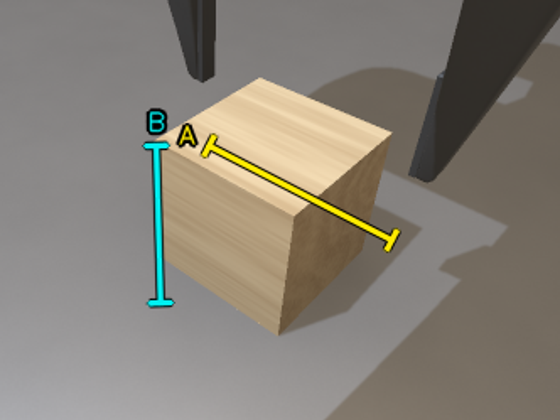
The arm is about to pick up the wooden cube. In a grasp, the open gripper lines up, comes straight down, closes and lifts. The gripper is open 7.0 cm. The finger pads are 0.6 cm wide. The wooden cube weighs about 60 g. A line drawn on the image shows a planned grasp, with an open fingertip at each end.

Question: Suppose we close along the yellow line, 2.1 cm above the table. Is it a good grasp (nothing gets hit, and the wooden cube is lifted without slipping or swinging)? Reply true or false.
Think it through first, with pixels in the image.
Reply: Open fingertips: (209, 145) and (391, 240)
Way in: clear.
The fingers overlap it by 2.6 cm from their tips.
Width at the pads: 4.6 cm
Once gripped, the pads press on it head-on.
Weight: about 60 g
Center of mass: (268, 201), 1.2 cm horizontally from the middle of where it's gripped
The pads can hold that.
Answer: true
